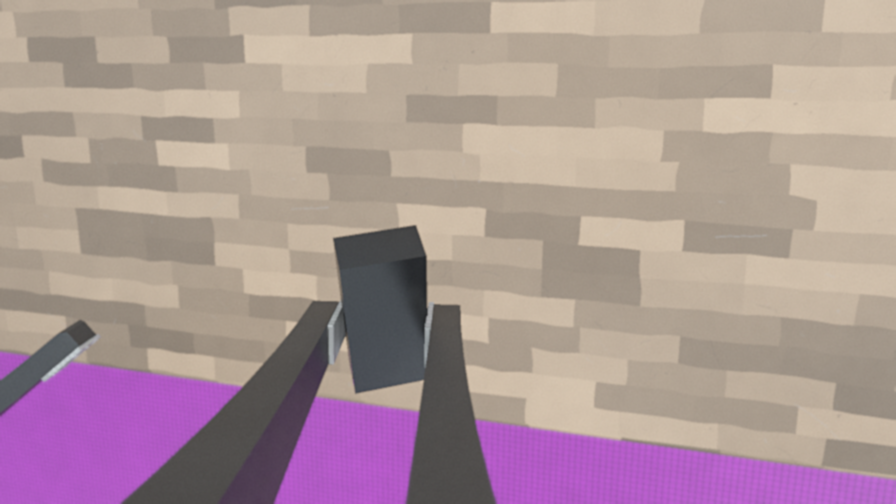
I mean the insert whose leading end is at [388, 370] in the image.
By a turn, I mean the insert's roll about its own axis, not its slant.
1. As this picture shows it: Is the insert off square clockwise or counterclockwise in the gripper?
Counterclockwise
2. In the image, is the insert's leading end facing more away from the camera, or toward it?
Away
